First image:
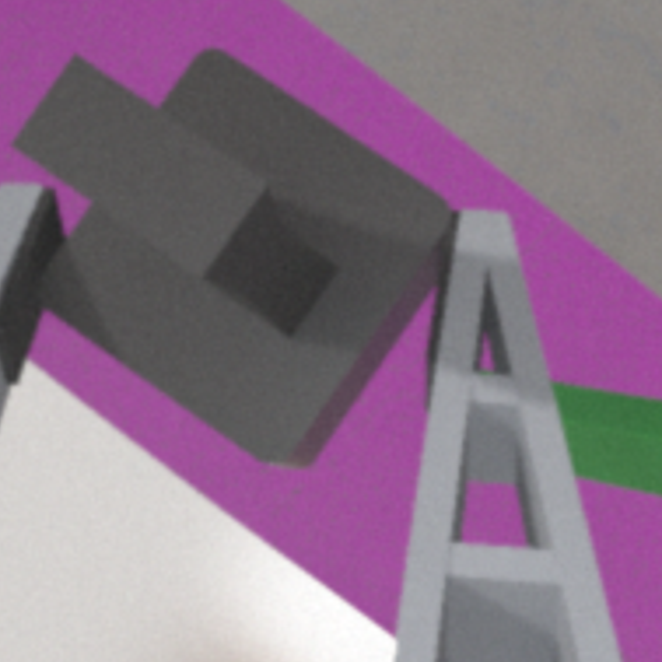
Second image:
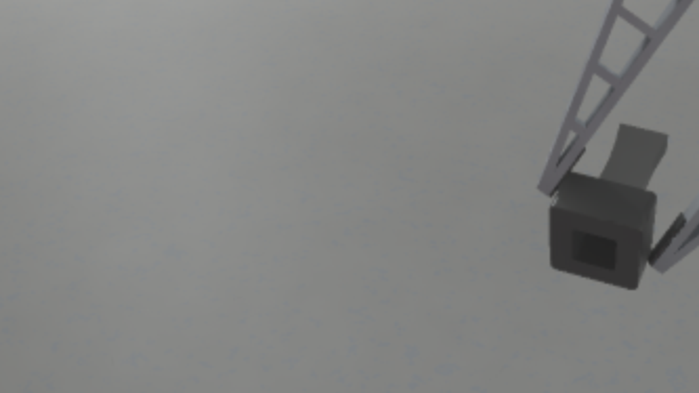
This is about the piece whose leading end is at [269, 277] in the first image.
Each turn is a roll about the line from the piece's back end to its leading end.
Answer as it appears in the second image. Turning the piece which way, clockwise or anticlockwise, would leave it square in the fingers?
Clockwise

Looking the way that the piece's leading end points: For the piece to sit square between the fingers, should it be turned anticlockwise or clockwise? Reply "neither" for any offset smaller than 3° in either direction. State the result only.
Anticlockwise

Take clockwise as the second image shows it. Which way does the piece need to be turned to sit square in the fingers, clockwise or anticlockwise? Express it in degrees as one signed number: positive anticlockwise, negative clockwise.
-30
